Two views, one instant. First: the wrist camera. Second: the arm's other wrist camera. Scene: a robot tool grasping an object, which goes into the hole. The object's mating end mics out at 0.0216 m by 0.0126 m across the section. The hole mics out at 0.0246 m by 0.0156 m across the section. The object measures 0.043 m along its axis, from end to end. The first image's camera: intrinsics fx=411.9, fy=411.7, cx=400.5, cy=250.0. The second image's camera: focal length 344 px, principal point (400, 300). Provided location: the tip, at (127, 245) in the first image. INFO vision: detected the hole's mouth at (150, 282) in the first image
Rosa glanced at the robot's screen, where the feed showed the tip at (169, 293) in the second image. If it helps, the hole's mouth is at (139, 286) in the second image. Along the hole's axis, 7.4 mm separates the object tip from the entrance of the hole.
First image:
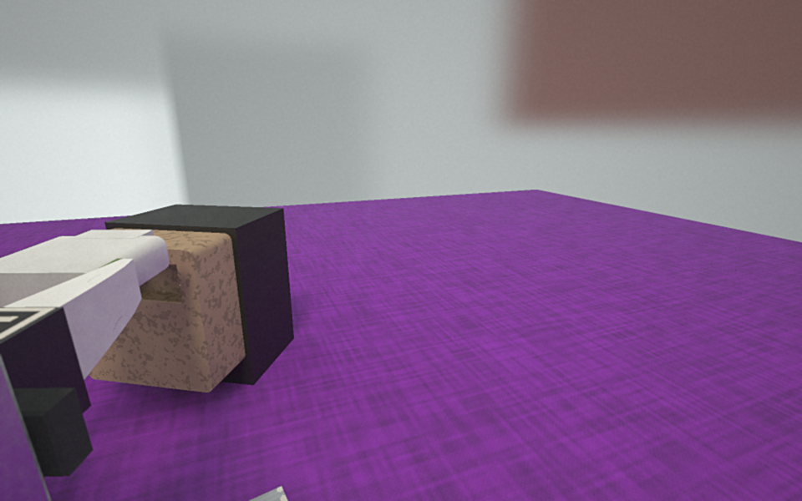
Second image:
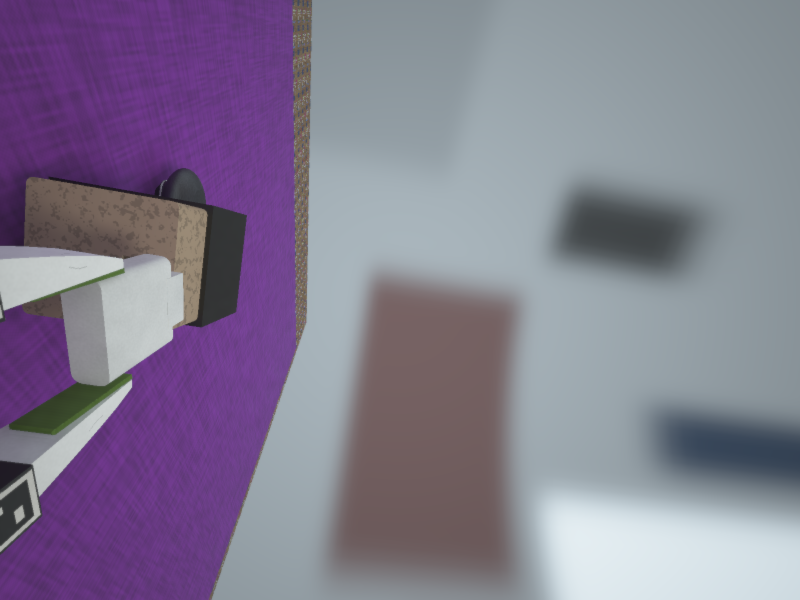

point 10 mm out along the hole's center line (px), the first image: (130, 291)

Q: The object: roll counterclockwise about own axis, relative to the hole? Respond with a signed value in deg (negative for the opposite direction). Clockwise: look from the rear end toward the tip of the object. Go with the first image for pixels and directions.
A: 0
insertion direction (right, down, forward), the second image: [-0.08, -0.14, 0.99]

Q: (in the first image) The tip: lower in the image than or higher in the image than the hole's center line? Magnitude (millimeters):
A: higher, 15.8 mm

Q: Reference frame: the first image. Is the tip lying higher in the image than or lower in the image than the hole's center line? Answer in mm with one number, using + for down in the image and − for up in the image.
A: -15.8
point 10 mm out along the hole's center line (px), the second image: (123, 288)
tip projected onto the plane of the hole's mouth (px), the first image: (142, 240)
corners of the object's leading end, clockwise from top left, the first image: (95, 230), (152, 229), (158, 261), (102, 261)

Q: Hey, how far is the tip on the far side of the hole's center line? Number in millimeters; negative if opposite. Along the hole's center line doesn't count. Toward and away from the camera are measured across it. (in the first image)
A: -6.4
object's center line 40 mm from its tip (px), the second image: (92, 330)
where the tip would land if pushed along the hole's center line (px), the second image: (178, 291)

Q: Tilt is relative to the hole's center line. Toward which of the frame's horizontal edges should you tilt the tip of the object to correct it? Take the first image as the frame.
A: Toward the bottom edge

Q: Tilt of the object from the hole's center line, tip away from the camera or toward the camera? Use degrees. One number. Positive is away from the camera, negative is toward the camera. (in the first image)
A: 9
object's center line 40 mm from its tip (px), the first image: (37, 290)
